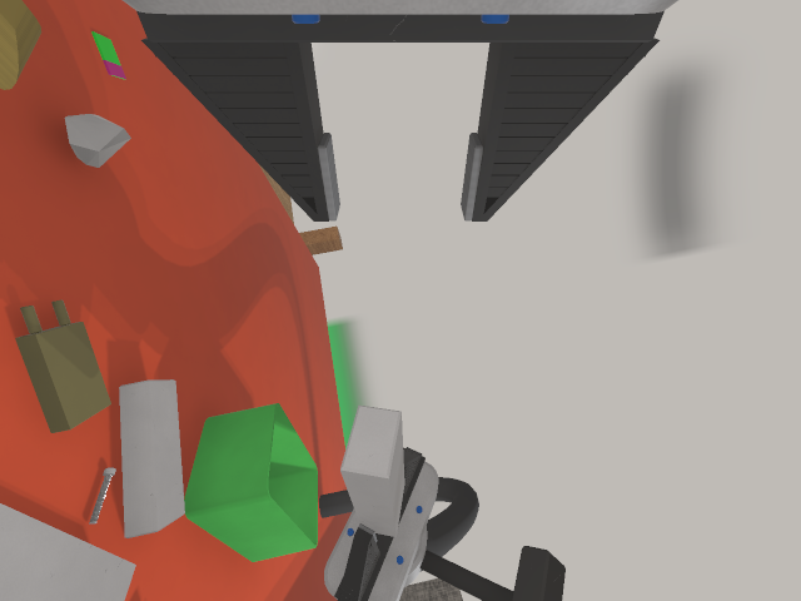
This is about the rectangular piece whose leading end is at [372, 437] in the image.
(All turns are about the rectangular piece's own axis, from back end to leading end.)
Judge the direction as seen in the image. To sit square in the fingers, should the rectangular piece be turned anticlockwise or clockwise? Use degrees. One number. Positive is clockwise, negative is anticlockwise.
15
